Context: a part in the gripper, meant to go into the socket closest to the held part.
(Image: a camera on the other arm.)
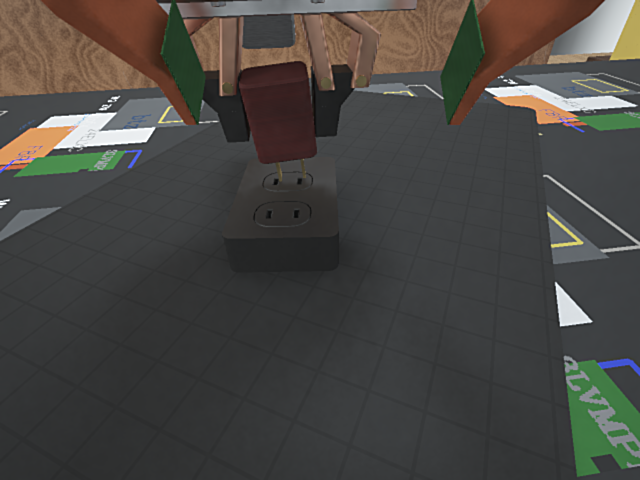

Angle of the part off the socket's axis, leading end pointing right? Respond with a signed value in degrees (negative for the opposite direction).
+5
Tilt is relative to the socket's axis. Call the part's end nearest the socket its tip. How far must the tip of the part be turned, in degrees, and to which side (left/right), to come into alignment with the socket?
5 degrees, left
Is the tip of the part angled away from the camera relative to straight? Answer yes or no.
yes
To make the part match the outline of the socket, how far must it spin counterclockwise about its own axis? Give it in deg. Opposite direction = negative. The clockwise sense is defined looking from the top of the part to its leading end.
-6
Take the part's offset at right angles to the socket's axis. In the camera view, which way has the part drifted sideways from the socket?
To the right
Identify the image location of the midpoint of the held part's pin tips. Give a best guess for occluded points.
(292,176)
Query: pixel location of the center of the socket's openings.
(287,181)
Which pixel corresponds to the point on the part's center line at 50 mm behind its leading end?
(275,83)
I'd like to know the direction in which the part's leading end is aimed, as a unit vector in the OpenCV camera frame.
[0.09, 0.67, 0.74]
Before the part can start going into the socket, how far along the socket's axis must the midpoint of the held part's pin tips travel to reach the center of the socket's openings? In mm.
2 mm
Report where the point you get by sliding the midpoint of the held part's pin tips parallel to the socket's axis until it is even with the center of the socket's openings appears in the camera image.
(292,180)
